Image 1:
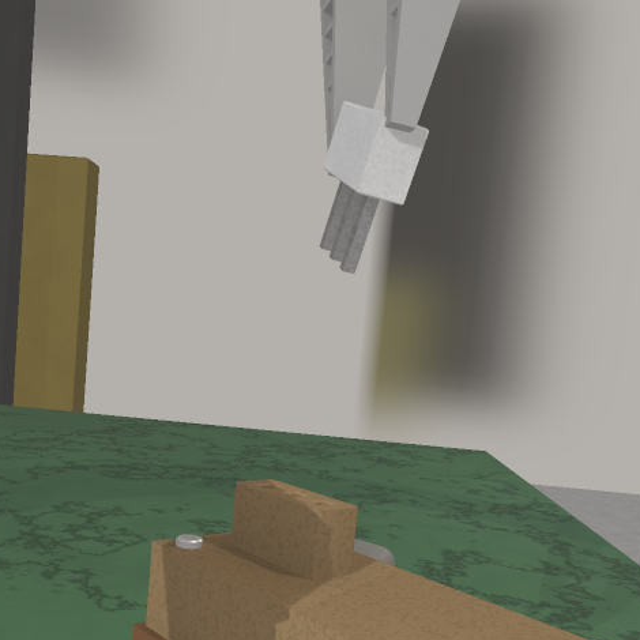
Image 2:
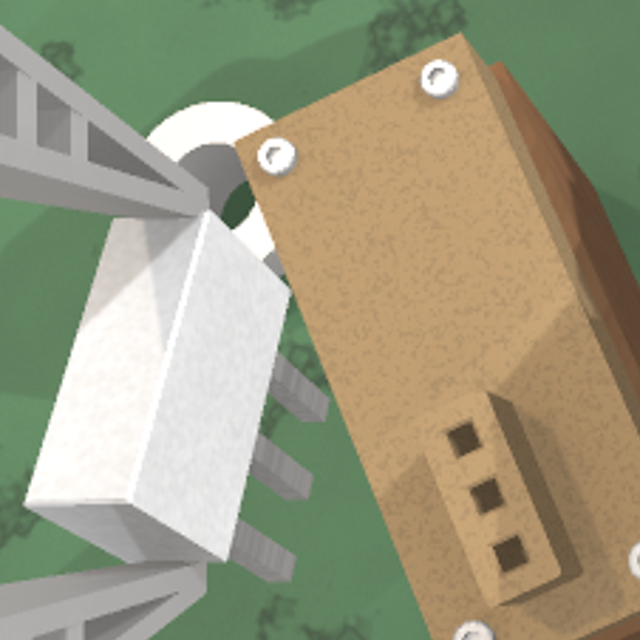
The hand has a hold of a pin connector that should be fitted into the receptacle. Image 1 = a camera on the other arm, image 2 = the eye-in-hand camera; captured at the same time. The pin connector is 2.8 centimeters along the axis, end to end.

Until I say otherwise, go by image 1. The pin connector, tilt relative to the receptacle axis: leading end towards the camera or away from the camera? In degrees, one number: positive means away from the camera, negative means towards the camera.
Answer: 16
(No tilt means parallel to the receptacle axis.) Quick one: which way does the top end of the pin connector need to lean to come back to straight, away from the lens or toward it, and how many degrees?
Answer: Away from the lens, 16°
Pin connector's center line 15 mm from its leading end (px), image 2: [213, 421]
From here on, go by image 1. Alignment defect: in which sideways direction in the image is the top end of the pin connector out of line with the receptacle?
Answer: Right
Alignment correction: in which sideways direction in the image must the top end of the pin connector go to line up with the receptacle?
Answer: Left
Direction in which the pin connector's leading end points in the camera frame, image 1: [-0.27, 0.88, 0.38]
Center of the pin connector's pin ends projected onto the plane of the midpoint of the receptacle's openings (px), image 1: [313, 493]
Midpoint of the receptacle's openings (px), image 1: [294, 493]
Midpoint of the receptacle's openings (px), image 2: [485, 496]
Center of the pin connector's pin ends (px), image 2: [299, 487]
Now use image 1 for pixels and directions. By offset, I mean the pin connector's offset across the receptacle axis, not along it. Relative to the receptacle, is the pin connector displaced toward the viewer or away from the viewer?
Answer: Away from the viewer
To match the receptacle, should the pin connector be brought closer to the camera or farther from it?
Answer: Closer
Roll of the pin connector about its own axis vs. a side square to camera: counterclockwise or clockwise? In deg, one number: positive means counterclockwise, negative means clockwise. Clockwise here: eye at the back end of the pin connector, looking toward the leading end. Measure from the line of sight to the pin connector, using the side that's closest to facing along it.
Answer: 19
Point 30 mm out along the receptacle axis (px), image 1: [308, 344]
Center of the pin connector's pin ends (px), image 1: [336, 259]
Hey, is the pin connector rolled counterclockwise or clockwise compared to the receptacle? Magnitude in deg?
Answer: 25° clockwise
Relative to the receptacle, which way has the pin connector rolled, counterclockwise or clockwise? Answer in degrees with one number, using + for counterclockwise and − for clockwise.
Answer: -25
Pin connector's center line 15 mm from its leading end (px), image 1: [360, 184]
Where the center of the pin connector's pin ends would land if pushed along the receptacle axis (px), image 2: [450, 507]
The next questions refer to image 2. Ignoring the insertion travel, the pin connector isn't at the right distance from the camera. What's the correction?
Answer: Bring it closer to the camera.
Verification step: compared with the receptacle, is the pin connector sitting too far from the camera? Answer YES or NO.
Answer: YES
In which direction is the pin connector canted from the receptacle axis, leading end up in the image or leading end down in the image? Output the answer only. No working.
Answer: Down
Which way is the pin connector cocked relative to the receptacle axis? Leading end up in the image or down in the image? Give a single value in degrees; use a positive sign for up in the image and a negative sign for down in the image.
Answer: -17
